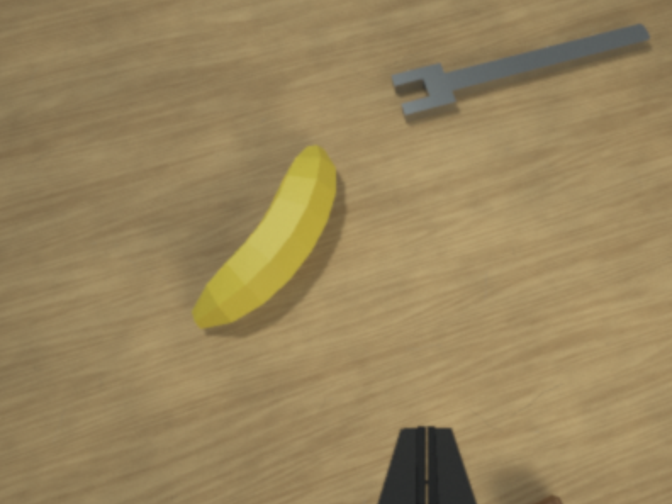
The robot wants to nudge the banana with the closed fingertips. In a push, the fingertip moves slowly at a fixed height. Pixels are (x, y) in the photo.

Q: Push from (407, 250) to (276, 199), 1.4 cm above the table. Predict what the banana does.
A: It slides, and turns counterclockwise by about 35° (seen from above).
